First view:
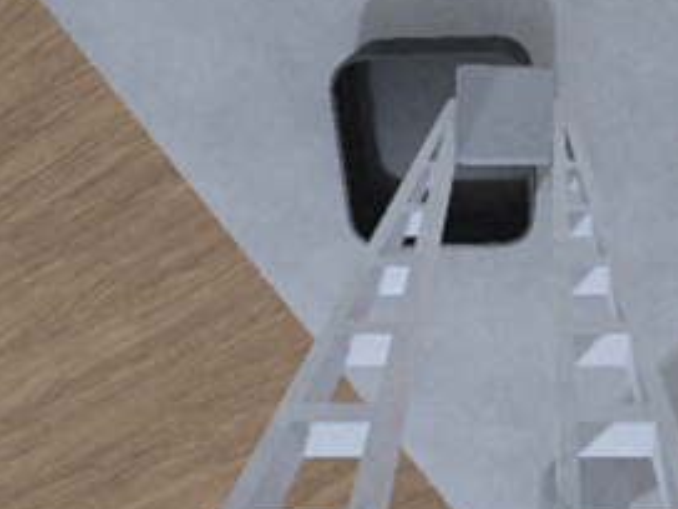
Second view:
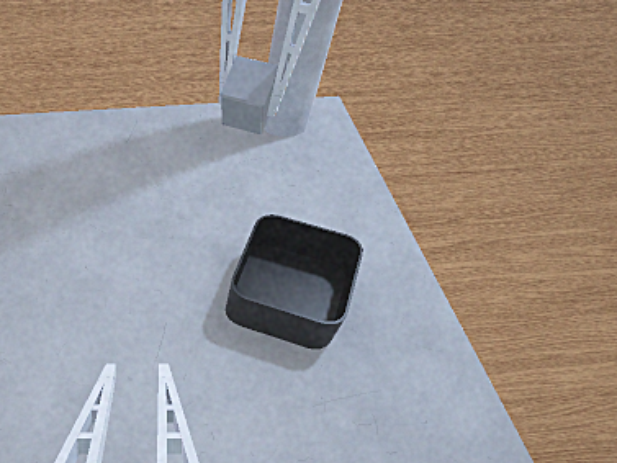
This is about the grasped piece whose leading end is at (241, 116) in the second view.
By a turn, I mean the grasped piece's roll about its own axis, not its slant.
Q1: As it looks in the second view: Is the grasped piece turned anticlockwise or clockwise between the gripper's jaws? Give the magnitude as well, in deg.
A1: 0°
